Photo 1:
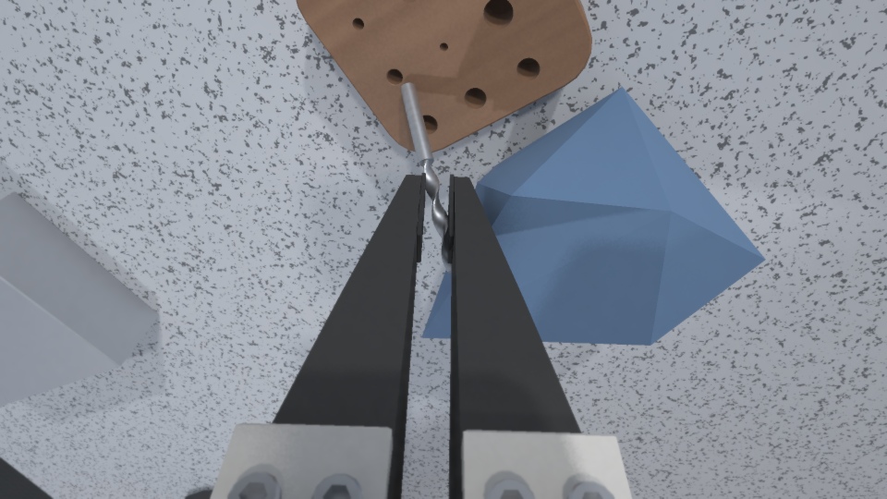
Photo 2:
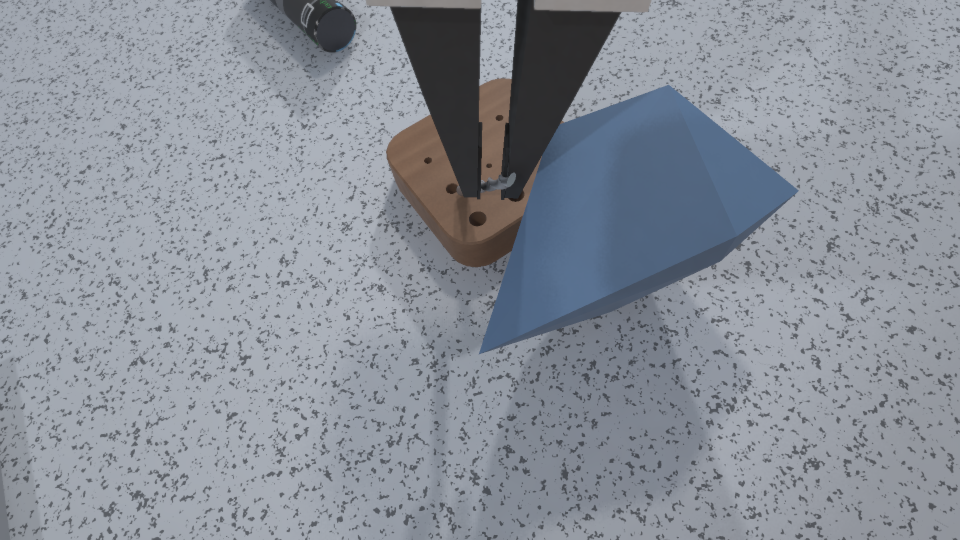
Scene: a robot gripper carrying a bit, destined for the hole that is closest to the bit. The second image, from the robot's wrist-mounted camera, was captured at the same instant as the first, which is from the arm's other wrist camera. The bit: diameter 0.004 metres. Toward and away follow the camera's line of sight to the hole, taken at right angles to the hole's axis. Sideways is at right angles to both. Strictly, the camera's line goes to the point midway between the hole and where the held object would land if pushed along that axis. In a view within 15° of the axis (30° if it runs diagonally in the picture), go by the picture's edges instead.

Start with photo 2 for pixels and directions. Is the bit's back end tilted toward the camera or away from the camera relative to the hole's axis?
Toward
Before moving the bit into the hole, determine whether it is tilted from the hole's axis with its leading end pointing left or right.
Left
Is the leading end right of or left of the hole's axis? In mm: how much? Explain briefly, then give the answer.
Leading end at (461, 190), hole at (452, 188)
Gap along the axis ≈ 1.1 mm
Pushed straight in, it lands at (462, 192)
Its miss has a component of 9.3 px right
Scale that way ≈ 2.93 px/mm
Offset = 9.3 / 2.93 = 3.2 mm
So: Right, 3.2 mm
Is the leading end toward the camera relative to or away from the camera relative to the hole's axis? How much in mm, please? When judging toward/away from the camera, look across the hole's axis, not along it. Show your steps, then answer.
Photo 2: leading end at (461, 190), hole at (452, 188)
Photo 1: leading end at (407, 86), hole at (394, 77)
Let g be the gap along the axis, d the offset away from photo 2's camera, and s the offset to the right in photo 2
s ≈ 3.2 mm
In photo 2 it looks -1.3 mm out along the axis: 0.6 g + 0.8 d - 0.01 s = -1.3
In photo 1 it looks 0.3 mm out along the axis: 0.42 g - 0.7 d - 0.58 s = 0.3
Solving: g = 1.1 mm, d = -2.4 mm
So: Toward, 2.4 mm
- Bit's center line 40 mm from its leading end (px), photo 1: (442, 225)
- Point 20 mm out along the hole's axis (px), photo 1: (377, 109)
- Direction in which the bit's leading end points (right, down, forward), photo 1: [-0.23, -0.93, 0.30]
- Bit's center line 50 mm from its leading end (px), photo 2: (509, 180)
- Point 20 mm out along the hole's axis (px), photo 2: (442, 150)
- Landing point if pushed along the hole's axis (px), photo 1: (408, 84)
